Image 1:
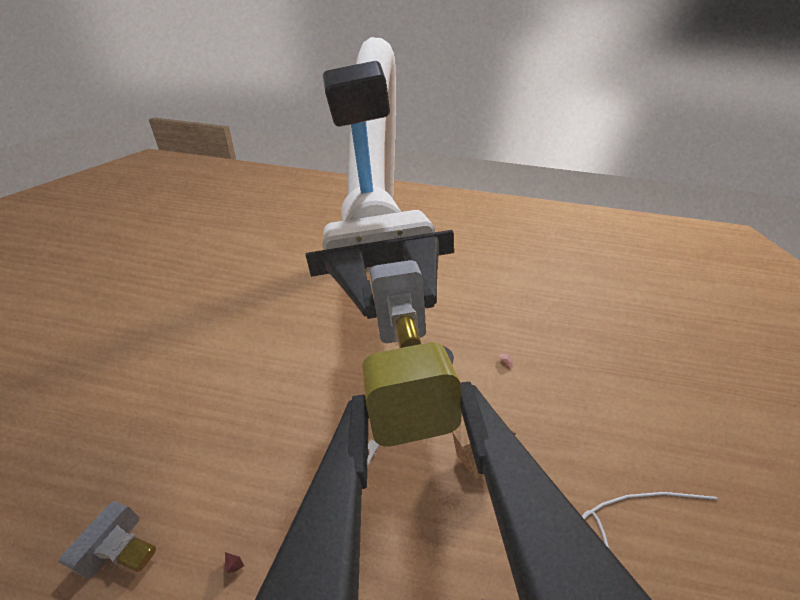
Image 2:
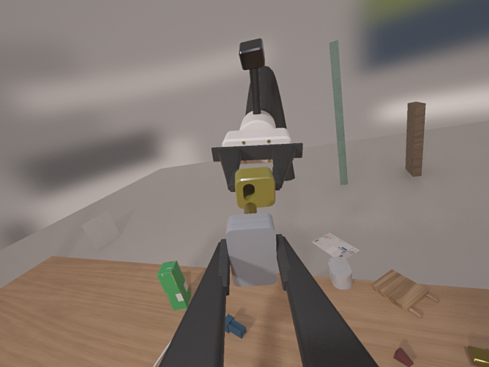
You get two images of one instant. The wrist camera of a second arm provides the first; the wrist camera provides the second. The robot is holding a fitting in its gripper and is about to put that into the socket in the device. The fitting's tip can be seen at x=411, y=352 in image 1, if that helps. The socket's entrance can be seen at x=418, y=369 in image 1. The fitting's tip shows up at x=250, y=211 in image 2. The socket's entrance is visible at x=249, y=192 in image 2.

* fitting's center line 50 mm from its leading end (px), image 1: x=398, y=301
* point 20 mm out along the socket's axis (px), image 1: x=410, y=344
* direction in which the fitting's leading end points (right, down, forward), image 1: [0.15, 0.53, -0.84]
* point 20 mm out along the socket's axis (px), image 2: x=250, y=205
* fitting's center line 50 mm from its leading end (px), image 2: x=252, y=253
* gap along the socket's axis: 20.9 mm
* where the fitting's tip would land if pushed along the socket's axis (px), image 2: x=249, y=198
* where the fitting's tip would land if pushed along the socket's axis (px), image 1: x=420, y=379
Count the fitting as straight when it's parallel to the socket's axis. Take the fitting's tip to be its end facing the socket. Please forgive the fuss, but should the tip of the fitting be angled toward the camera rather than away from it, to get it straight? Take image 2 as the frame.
Yes
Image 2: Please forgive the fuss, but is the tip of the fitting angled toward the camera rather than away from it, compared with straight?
No
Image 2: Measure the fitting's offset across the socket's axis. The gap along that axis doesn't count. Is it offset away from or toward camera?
Away
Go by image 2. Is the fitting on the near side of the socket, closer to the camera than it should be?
No
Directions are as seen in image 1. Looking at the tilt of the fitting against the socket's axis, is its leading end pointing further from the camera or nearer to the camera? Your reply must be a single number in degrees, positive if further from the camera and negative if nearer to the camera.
3
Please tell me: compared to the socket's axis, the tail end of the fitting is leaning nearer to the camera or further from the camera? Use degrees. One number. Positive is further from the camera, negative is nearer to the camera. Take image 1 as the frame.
-3
